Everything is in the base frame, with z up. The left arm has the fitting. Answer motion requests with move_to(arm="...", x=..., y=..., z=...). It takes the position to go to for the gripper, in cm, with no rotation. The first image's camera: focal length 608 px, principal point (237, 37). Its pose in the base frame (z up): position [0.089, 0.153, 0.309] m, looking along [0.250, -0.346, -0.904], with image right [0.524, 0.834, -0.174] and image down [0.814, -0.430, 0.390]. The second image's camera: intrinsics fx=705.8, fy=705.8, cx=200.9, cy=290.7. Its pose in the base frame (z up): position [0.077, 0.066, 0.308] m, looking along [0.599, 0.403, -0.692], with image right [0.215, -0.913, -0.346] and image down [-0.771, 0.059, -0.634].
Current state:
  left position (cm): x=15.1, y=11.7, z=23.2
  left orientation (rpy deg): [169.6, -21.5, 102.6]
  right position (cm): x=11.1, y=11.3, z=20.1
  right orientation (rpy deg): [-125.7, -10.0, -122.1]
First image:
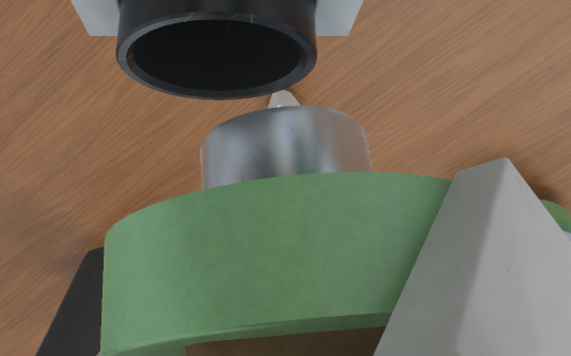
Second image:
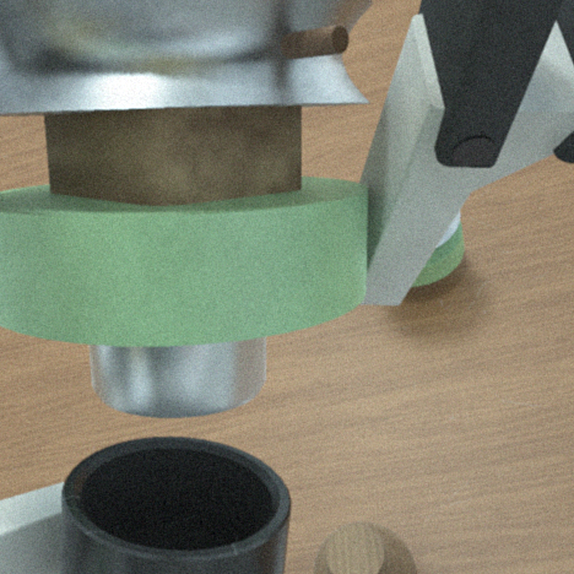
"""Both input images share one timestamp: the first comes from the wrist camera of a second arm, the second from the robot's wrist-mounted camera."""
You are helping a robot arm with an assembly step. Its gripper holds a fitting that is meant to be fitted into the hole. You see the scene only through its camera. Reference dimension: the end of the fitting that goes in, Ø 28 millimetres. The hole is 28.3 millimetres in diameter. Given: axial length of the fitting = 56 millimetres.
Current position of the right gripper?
x=11.1, y=11.3, z=20.1
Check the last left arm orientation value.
[169.6, -21.5, 102.6]
